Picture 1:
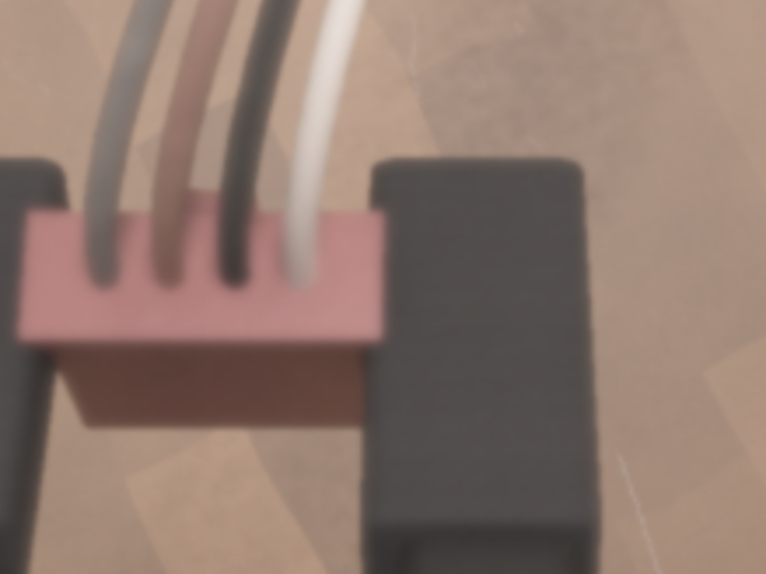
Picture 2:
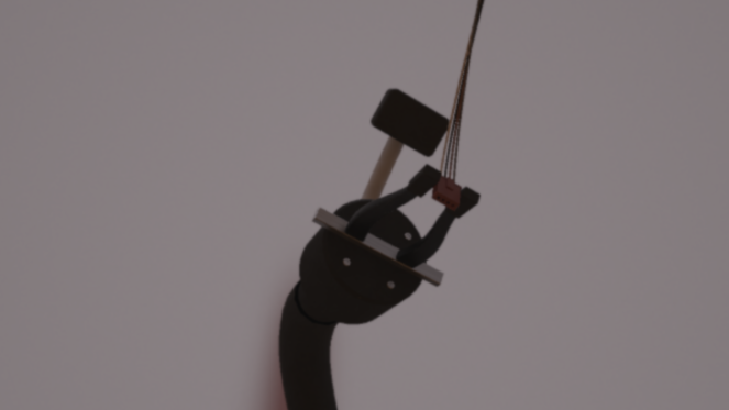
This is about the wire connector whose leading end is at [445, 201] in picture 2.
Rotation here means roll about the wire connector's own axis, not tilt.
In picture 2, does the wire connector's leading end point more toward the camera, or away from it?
toward
